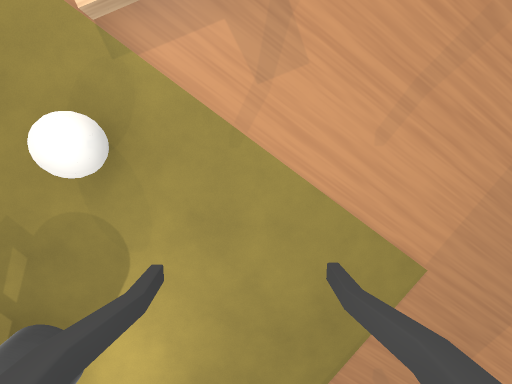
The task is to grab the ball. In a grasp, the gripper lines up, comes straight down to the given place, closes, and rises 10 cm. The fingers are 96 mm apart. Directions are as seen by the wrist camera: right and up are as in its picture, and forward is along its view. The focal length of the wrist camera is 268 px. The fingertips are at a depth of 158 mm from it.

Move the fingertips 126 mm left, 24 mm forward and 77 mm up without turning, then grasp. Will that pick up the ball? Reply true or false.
true

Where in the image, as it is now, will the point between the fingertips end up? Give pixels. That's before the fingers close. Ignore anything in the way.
(61, 148)

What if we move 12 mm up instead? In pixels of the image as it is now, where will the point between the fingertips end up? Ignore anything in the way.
(246, 251)

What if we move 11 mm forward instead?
(246, 267)

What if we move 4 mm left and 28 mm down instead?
(239, 320)

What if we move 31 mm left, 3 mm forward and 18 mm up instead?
(193, 240)
